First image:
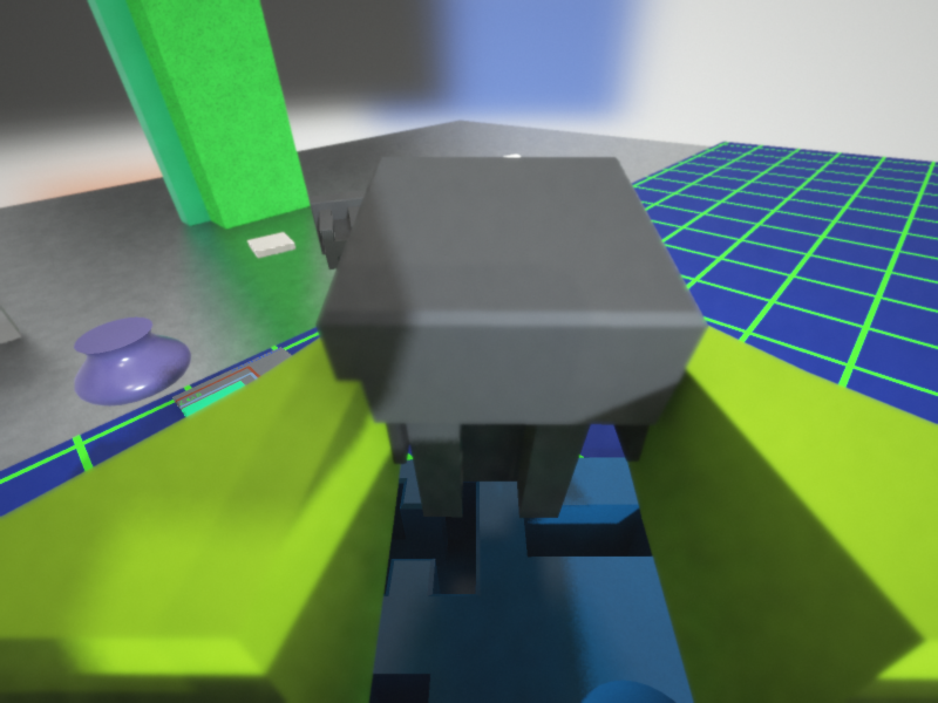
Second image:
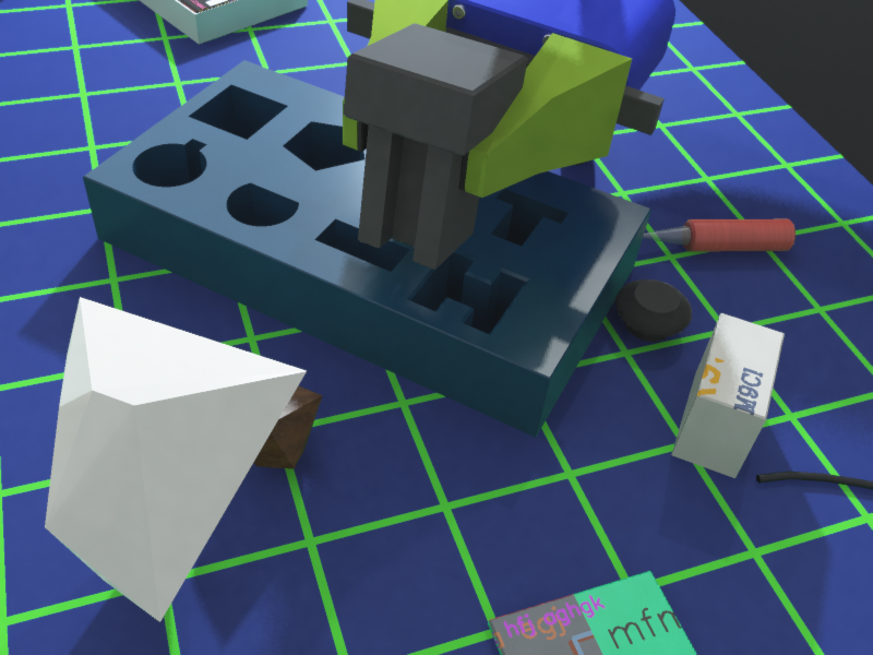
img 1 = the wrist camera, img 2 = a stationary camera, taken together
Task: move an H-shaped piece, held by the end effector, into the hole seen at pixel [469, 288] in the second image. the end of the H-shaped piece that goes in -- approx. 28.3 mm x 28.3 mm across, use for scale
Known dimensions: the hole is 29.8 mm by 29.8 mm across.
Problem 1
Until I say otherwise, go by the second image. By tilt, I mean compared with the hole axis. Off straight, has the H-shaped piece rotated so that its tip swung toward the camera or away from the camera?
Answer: Toward the camera
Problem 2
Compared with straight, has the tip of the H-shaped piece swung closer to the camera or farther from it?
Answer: closer
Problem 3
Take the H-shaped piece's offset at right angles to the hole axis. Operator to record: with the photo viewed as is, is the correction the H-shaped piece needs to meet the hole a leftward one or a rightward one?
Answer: Rightward
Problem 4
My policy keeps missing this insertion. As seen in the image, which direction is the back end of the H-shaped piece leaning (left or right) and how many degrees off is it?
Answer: Right, 2 degrees
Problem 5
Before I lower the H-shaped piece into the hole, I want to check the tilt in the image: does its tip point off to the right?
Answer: No
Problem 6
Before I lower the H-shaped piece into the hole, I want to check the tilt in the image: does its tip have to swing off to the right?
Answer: Yes
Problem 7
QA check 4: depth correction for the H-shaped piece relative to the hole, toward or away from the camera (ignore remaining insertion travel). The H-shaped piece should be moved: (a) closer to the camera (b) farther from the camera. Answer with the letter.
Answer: a
